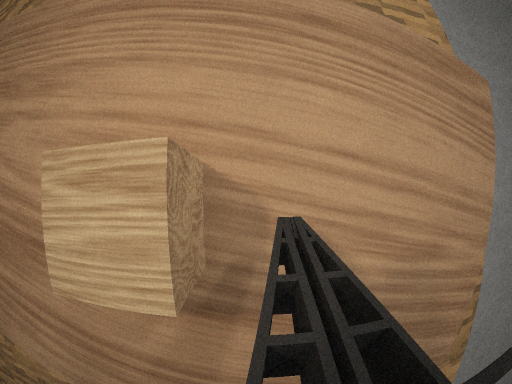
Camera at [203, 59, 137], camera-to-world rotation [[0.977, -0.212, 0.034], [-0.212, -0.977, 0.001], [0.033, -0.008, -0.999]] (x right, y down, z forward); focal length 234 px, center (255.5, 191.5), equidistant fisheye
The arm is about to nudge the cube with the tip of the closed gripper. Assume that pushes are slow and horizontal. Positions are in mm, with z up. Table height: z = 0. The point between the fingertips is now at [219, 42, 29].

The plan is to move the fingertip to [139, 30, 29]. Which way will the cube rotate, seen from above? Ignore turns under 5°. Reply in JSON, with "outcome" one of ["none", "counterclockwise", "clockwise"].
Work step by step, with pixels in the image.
The push goes from [288, 222] to [139, 274].
In the image, it goes mostly left.
The center of mass is at [130, 220].
The push's line passes below the center of mass.
Pushing left, below the center of mass, turns it clockwise.
Answer: {"outcome": "clockwise"}
